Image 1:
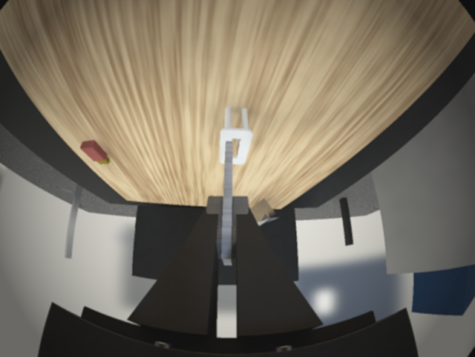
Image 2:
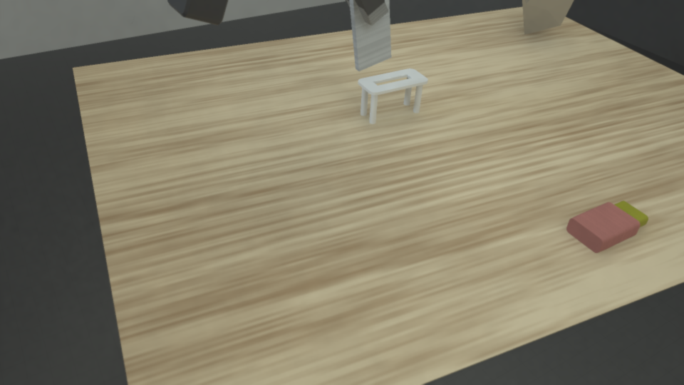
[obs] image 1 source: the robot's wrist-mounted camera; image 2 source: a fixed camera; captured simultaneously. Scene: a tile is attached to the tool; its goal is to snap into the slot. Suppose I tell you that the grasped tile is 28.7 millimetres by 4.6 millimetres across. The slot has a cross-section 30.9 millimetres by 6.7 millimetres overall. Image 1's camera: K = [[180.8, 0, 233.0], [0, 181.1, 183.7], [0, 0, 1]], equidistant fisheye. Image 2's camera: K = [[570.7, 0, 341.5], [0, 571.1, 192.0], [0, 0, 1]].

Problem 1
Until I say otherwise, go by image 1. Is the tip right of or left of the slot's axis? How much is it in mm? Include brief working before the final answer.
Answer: Tip at (229, 155), slot at (234, 149)
Gap along the axis ≈ 20.0 mm
Pushed straight in, it lands at (229, 133)
Its miss has a component of 5.2 px left
Scale that way ≈ 1.23 px/mm
Offset = 5.2 / 1.23 = 4.2 mm
Answer: Left, 4.2 mm

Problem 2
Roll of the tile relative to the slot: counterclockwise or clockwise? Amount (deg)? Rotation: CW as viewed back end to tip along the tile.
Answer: Counterclockwise, 5°

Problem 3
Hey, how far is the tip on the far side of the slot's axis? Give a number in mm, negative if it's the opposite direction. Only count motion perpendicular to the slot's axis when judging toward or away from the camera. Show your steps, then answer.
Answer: Image 1: tip at (229, 155), slot at (234, 149)
Image 2: tip at (373, 63), slot at (392, 79)
Let g be the gap along the axis, d the offset away from image 1's camera, and s the offset to the right in image 1
s ≈ -4.2 mm
In image 1 it looks 4.1 mm out along the axis: 0.83 g + 0.55 d + 0.01 s = 4.1
In image 2 it looks -14.9 mm across the axis (right is positive): 0.77 d - 0.63 s = -14.9
Solving: g = 20.1 mm, d = -22.8 mm
Answer: -22.8

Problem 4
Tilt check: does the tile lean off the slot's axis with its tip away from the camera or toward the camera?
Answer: Away
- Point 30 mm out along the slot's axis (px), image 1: (235, 181)
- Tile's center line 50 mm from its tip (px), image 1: (227, 224)
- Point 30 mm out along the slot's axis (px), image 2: (396, 42)
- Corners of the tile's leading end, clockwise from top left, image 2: (355, 69), (387, 55), (391, 57), (359, 71)
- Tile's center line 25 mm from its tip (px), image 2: (371, 31)
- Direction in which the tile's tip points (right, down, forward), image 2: [0.09, 0.73, 0.67]
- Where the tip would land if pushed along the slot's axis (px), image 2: (371, 88)

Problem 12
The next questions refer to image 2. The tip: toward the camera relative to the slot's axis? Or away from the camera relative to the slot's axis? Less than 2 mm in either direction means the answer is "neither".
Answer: Toward

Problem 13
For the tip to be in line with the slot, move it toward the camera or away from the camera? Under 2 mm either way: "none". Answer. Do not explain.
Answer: Away

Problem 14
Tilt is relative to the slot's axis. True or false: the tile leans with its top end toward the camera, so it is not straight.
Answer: True
